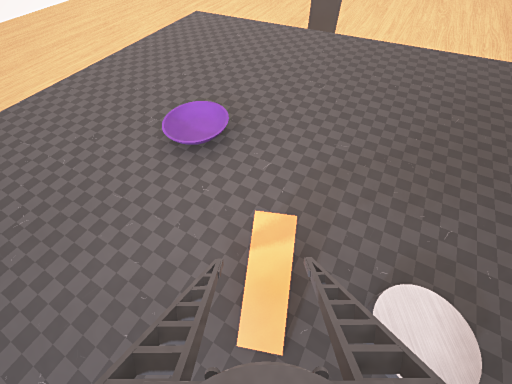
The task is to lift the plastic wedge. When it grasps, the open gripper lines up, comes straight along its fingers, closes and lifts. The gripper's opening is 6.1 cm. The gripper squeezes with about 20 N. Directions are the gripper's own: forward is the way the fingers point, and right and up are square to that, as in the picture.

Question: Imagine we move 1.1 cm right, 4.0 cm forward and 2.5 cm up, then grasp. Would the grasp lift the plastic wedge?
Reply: Yes.

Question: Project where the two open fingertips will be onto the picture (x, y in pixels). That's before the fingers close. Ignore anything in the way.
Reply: [240, 213] and [308, 211]

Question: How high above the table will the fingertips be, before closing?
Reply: 3.4 cm
